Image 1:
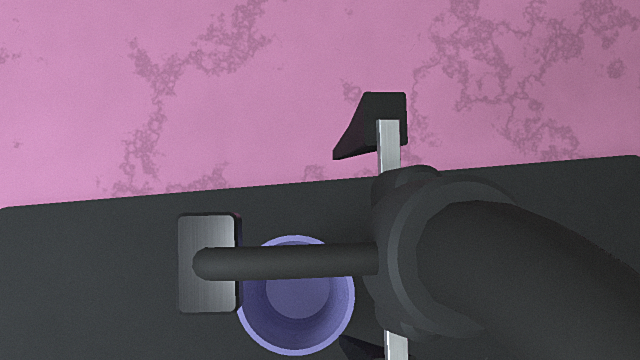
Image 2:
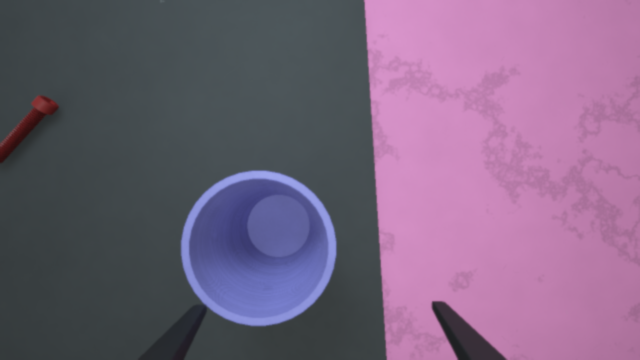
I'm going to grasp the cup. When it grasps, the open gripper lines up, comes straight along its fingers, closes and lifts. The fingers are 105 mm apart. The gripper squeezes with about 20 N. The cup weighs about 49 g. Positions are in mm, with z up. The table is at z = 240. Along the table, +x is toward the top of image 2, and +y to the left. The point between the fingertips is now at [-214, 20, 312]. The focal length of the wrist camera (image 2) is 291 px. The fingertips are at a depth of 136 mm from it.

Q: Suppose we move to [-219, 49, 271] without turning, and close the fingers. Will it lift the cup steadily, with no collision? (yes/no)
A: no
